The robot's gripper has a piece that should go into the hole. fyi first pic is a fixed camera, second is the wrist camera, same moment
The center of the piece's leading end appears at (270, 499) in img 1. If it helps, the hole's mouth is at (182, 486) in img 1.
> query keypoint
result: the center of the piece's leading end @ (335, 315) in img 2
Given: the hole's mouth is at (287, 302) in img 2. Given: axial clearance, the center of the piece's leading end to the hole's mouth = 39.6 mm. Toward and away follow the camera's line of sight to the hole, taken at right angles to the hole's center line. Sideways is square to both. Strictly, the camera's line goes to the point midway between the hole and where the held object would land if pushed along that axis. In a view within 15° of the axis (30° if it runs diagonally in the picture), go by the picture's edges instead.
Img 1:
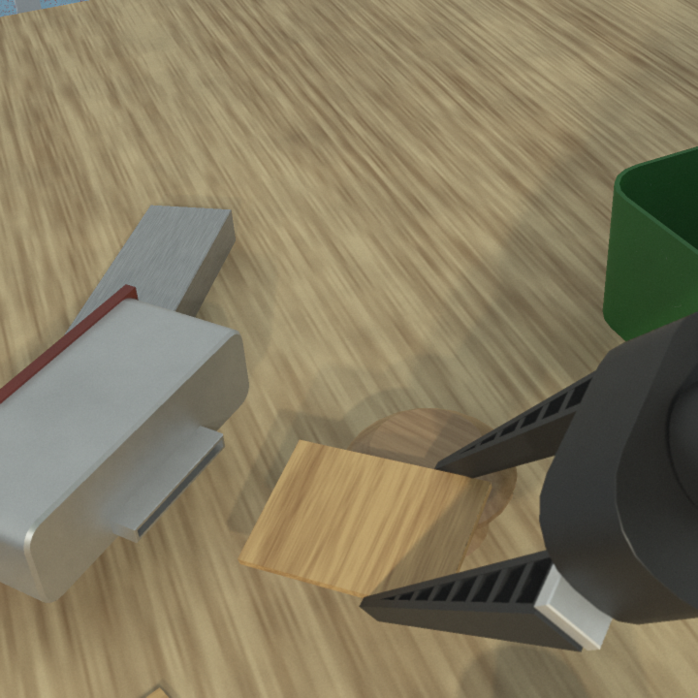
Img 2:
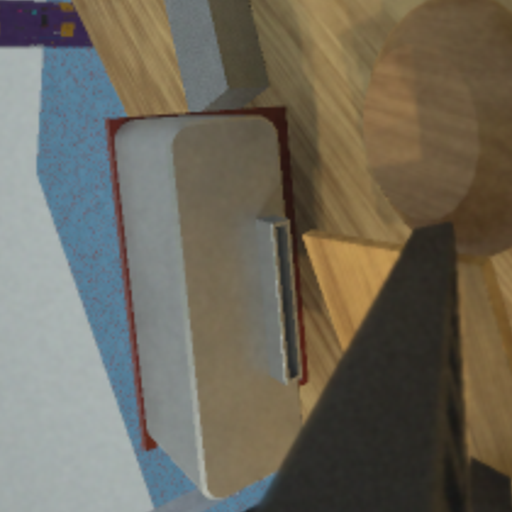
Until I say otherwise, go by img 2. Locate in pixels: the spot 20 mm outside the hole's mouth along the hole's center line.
(316, 315)
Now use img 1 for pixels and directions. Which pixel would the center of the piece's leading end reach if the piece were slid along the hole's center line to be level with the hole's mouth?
(189, 469)
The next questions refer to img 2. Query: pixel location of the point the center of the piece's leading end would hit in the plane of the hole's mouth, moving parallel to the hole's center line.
(275, 289)
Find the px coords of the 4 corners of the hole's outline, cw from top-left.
(275, 227), (286, 224), (299, 375), (289, 379)
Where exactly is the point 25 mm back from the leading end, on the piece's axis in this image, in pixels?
(378, 330)
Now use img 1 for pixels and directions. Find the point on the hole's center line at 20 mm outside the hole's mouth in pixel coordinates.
(222, 501)
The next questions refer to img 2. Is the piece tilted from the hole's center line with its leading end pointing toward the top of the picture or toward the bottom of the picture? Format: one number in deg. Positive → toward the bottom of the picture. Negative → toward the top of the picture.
1.3
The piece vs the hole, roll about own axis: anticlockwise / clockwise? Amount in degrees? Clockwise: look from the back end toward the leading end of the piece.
13.2 degrees anticlockwise
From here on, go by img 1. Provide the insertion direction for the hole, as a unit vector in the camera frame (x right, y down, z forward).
[-0.87, -0.26, 0.42]
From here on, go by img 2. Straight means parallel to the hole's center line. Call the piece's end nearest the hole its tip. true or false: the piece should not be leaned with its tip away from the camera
true
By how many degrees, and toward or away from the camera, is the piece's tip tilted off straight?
5.7 degrees, away from the camera.
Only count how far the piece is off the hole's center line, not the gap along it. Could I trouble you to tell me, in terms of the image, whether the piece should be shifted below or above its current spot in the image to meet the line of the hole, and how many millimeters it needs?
Below, 2 mm
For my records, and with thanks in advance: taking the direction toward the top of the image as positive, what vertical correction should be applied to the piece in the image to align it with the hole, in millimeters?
-2 mm
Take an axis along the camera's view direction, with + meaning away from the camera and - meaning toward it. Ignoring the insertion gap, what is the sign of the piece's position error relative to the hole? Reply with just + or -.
-
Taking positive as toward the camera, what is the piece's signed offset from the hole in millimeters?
+7 mm
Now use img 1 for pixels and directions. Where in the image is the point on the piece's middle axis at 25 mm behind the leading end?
(326, 513)
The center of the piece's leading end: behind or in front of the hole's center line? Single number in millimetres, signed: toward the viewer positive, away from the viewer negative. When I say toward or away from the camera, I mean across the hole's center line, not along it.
0
